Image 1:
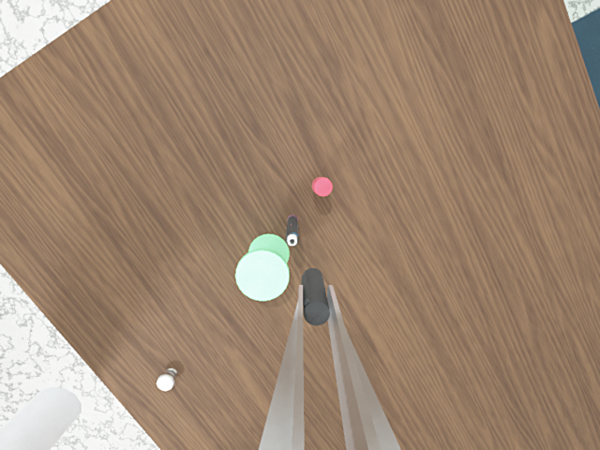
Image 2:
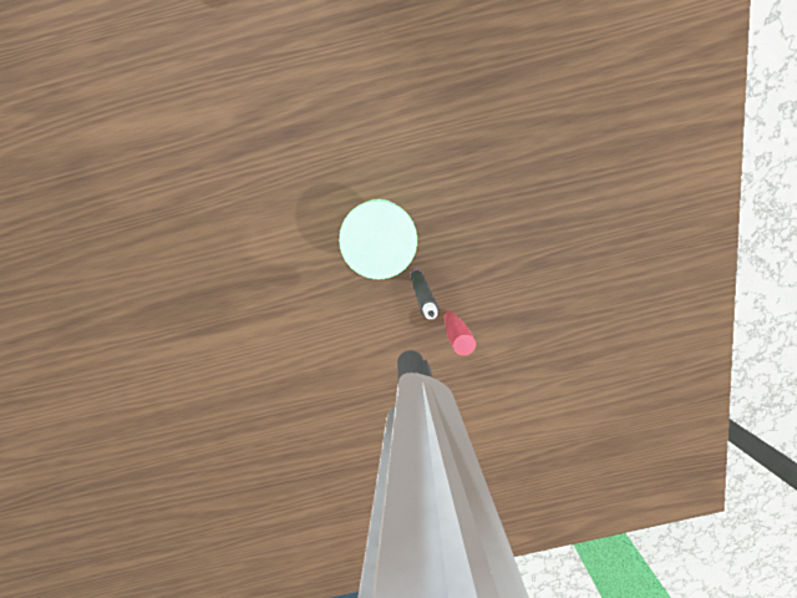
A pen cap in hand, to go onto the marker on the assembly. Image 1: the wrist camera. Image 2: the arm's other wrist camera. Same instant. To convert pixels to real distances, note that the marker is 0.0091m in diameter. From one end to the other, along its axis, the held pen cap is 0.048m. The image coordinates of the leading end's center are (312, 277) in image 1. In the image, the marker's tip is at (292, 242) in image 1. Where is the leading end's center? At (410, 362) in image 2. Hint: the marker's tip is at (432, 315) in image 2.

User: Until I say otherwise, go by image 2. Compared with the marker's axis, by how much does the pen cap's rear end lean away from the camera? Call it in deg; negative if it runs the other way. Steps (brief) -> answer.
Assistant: If it were straight, the pen cap would be seen about 28° from end-on
It's seen about 26° from end-on
Its rear end leans 28 - 26 = 2° towards the camera, so its leading end points away from the camera
So: -2
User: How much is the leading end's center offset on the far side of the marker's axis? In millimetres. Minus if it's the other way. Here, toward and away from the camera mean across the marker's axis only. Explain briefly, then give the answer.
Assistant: Image 2: leading end at (410, 362), marker at (432, 315)
Image 1: leading end at (312, 277), marker at (292, 242)
Let g be the gap along the axis, d the offset away from image 2's camera, and s the offset to the right in image 2
s ≈ -19.1 mm
In image 2 it looks 18.8 mm out along the axis: 0.36 g + 0.93 d + 0.11 s = 18.8
In image 1 it looks 24.0 mm out along the axis: 0.26 g - 0.52 d - 0.81 s = 24.0
Solving: g = 43.8 mm, d = 5.5 mm
So: 5.5
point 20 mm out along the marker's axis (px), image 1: (292, 249)
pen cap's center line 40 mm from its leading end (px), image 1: (315, 306)
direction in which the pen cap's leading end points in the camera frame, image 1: [0.00, -0.22, 0.98]
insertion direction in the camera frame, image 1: [-0.02, -0.19, 0.98]
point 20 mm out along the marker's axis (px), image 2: (436, 327)
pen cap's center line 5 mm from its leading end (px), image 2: (410, 366)
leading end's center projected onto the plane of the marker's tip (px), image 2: (405, 331)
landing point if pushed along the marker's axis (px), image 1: (309, 257)
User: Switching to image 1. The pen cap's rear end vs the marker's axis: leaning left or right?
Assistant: left
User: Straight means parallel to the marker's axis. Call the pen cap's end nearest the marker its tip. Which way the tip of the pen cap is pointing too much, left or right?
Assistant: It points too much to the right.
